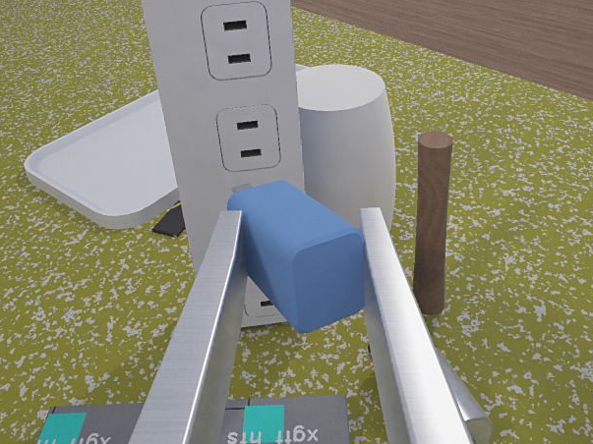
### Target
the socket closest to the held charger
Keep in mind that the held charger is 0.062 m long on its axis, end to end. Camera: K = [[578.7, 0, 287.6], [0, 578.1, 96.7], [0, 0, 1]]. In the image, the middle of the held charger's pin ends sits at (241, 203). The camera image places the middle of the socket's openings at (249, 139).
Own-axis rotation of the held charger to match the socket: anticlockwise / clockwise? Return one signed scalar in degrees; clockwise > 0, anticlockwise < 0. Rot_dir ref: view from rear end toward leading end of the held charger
-3
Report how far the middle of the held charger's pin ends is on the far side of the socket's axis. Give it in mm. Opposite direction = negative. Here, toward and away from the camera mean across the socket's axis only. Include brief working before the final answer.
Leading end at (241, 203), socket at (249, 139)
Gap along the axis ≈ 28.1 mm
Pushed straight in, it lands at (240, 160)
Its miss has a component of 20.5 px further from the camera
Scale that way ≈ 2.18 px/mm
Offset = 20.5 / 2.18 = 9.4 mm
Final answer: +9.4
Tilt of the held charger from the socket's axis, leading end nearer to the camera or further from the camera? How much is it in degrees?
15° further
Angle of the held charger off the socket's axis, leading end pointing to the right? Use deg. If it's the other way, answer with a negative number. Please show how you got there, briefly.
Leading end at (241, 203)
50 mm back along its center line: (309, 262)
If it were straight, that would be at (246, 314)
The difference has a component of 65.4 px to the right
At about 3.63 px/mm, that's 65.4 / 3.63 = 18.0 mm
Its rear end leans asin(18.0 / 50) = 21° that way, so its leading end points to the left
Final answer: -21
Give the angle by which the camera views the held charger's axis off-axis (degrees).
30
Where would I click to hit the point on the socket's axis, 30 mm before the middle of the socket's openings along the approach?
(252, 183)
